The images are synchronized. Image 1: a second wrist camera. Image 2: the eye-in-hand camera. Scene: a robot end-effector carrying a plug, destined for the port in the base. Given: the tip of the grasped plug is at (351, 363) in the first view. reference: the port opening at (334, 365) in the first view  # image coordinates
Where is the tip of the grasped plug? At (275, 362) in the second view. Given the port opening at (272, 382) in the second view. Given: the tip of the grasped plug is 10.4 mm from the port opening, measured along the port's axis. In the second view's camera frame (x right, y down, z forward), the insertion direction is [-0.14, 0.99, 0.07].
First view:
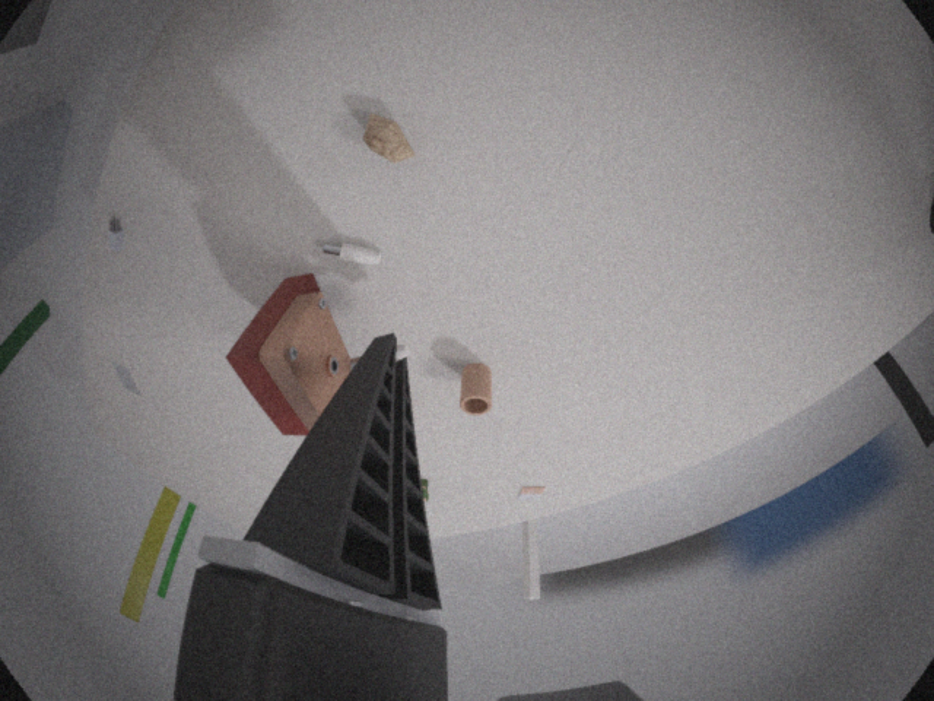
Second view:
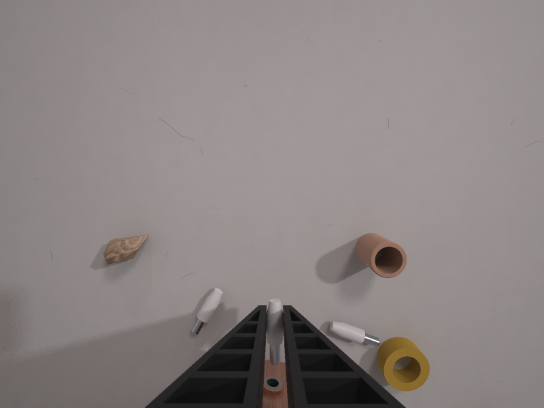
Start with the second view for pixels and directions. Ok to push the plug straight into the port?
Not yet. Tilt the plug's back end 9° right and 4° towards the camera, pivoting on its tip. Then push it straight in.
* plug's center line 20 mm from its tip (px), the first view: (385, 355)
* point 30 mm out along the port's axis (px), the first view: (386, 362)
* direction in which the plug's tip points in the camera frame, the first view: [-0.96, 0.23, 0.16]
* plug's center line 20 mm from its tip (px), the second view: (274, 323)
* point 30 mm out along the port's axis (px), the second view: (281, 326)
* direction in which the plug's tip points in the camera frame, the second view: [0.00, 1.00, -0.01]
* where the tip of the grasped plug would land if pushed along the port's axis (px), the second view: (272, 381)
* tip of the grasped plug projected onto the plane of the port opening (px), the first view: (334, 364)
